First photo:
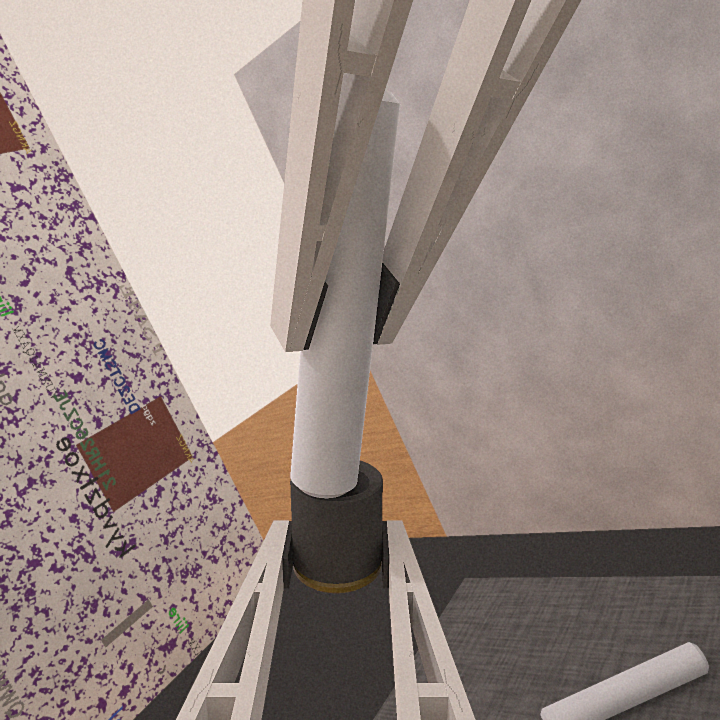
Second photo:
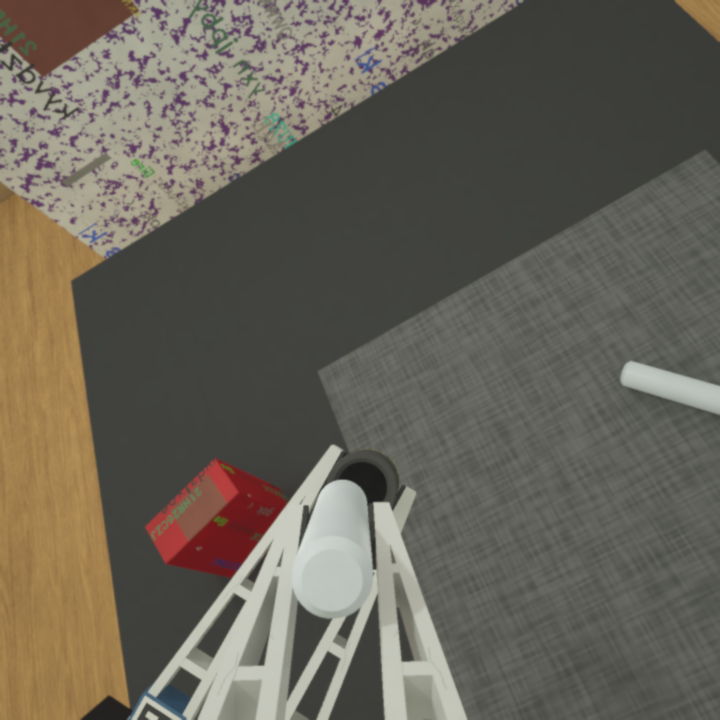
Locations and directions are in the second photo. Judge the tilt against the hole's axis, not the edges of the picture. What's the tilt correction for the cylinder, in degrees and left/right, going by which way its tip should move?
5° right
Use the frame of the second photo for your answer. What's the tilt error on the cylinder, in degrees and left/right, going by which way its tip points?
5° left
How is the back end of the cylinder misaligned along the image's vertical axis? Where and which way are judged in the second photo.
Tilted down
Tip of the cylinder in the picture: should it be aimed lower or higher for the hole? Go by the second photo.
lower
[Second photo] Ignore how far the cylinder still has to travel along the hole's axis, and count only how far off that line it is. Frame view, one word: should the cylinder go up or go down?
up
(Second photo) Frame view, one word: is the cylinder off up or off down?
down
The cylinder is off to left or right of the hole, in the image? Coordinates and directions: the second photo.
Left
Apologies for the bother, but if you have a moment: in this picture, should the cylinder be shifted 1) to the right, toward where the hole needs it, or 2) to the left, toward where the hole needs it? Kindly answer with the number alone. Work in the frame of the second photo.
1
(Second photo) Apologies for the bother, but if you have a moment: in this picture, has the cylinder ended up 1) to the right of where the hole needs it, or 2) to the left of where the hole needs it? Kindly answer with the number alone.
2
